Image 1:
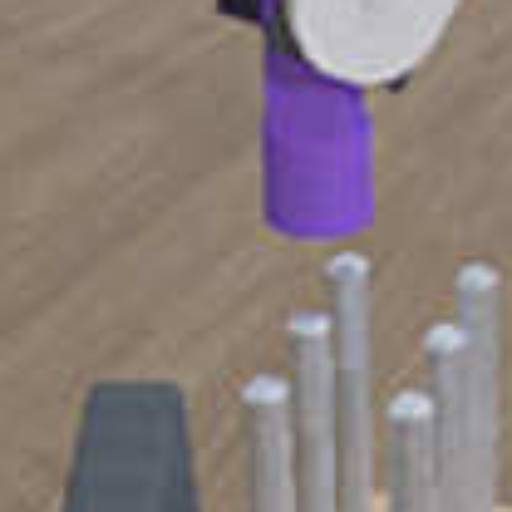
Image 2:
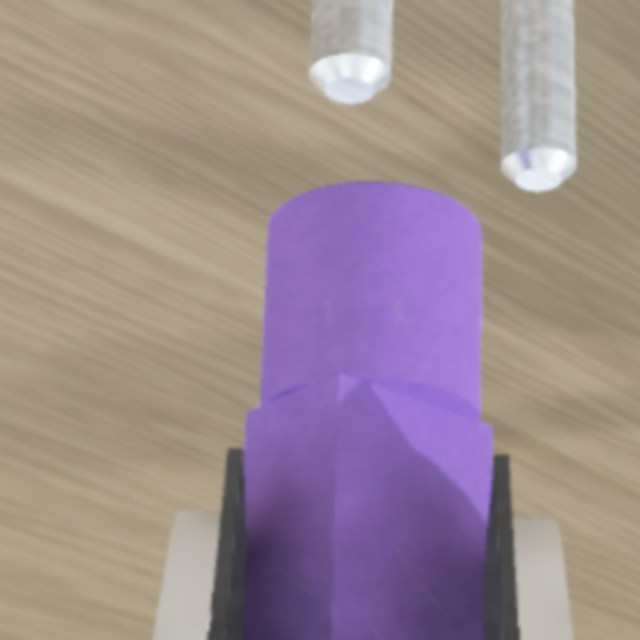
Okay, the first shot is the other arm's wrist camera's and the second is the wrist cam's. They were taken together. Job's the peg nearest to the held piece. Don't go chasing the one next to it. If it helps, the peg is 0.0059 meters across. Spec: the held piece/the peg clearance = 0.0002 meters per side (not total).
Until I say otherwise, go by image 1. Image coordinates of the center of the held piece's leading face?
[318, 217]
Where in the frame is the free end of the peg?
[347, 259]
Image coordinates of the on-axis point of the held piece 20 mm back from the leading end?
[315, 88]
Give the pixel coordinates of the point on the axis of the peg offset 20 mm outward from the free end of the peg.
[344, 134]
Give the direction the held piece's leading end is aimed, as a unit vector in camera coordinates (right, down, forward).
[-0.01, 0.94, 0.35]
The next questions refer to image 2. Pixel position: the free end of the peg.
[349, 90]
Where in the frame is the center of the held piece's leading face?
[374, 230]
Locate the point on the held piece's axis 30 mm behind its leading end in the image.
[364, 623]
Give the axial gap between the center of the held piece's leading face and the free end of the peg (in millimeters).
8.6 mm
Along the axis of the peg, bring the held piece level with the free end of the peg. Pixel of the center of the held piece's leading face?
[376, 127]
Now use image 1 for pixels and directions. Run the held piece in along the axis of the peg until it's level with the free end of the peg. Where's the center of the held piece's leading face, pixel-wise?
[320, 271]
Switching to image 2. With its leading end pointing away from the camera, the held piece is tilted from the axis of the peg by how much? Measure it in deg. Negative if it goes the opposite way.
0
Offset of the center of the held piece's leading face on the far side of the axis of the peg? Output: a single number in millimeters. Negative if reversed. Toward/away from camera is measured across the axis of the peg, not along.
5.3
